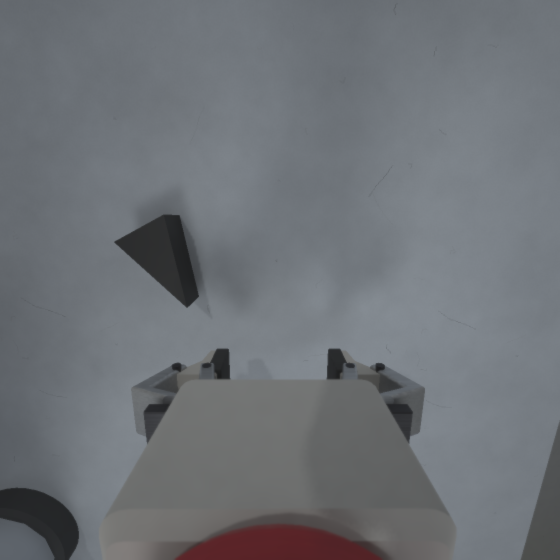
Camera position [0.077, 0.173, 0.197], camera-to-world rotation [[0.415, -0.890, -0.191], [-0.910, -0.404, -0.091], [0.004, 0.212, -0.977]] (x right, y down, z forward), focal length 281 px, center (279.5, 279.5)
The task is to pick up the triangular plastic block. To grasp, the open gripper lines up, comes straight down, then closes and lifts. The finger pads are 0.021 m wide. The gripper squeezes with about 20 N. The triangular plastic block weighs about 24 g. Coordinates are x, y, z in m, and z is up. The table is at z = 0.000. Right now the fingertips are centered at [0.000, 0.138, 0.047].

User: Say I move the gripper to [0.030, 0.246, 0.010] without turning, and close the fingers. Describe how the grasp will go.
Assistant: It's held firmly, and lifts cleanly.
